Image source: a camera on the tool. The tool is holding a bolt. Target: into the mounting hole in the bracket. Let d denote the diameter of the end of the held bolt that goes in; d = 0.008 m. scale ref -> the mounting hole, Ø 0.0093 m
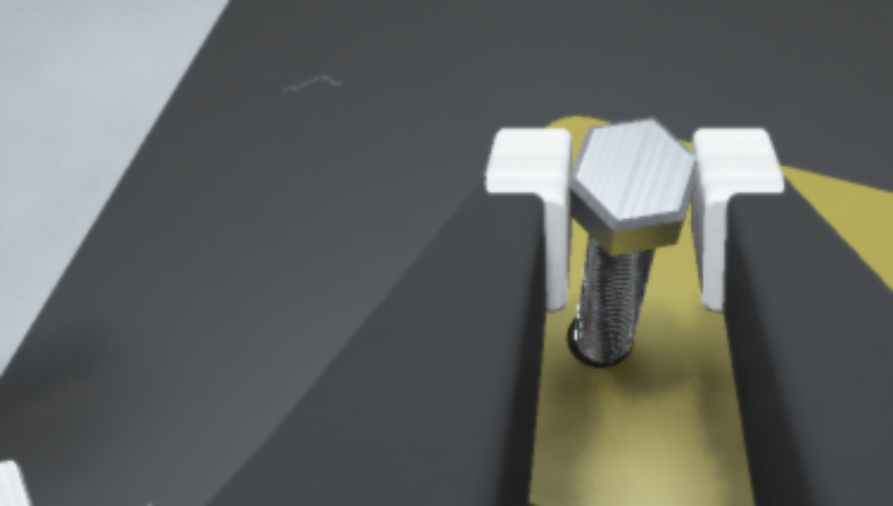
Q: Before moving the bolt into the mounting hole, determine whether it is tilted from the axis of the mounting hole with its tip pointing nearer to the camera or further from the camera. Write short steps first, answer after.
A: If it were straight, the bolt would be seen about 27° from end-on
It's seen about 23° from end-on
Its tail end leans 27 - 23 = 4° nearer to the camera, so its tip points further from the camera
=> further
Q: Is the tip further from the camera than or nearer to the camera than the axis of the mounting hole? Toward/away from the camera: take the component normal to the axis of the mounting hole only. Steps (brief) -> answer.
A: Tip at (604, 336), mounting hole at (600, 336)
Gap along the axis ≈ 2.1 mm
Pushed straight in, it lands at (604, 343)
Its miss has a component of 6.2 px nearer to the camera
Scale that way ≈ 6.66 px/mm
Offset = 6.2 / 6.66 = 0.9 mm
=> nearer
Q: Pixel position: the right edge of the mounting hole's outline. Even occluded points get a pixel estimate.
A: (634, 336)
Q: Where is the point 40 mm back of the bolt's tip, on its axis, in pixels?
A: (631, 191)
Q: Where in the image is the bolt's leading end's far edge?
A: (604, 309)
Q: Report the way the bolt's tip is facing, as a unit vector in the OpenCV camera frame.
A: [-0.08, 0.53, 0.84]
